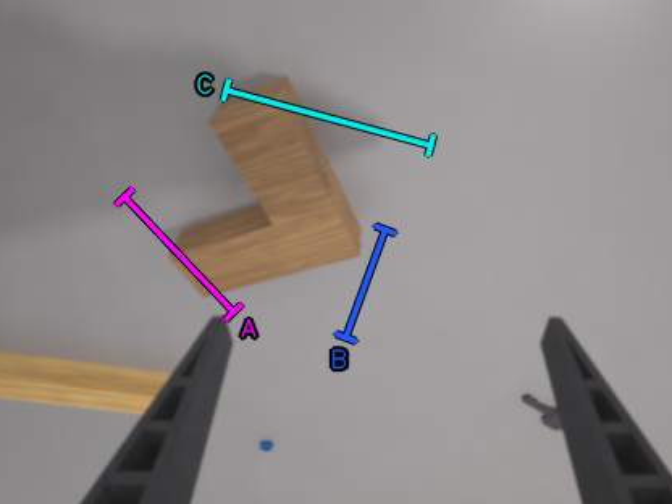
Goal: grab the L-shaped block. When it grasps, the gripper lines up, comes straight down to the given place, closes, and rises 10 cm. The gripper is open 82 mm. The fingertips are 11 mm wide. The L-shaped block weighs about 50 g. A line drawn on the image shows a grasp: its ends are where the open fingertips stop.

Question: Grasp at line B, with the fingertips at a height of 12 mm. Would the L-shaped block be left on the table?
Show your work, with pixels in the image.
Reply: Open fingertips: [345, 337] and [385, 229]
Way in: clear.
Between the pads: nothing. They close 3 mm to the side of it.
Answer: Yes.
